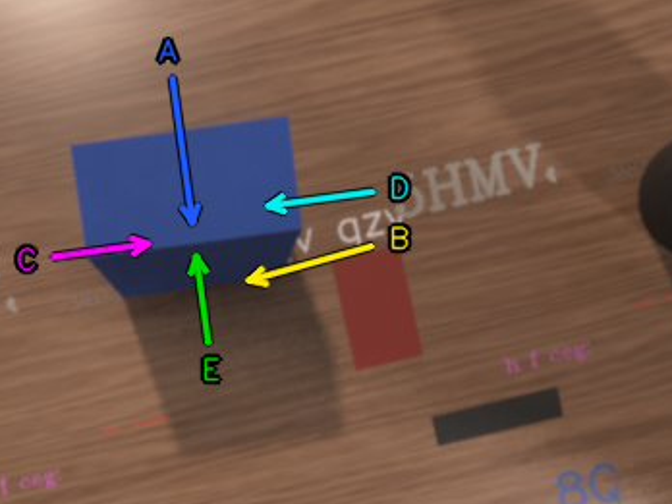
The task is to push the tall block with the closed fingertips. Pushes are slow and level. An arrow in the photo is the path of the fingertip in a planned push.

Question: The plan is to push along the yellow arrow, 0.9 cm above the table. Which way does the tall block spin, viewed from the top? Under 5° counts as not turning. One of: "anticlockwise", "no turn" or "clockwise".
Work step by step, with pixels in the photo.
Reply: The push goes from (371, 246) to (249, 280).
In the photo, it goes mostly left.
The center of mass is at (192, 221). Projected to the push's height, it's at (195, 240).
The push's line passes below the center of mass.
Pushing left, below the center of mass, turns it clockwise.
Answer: clockwise
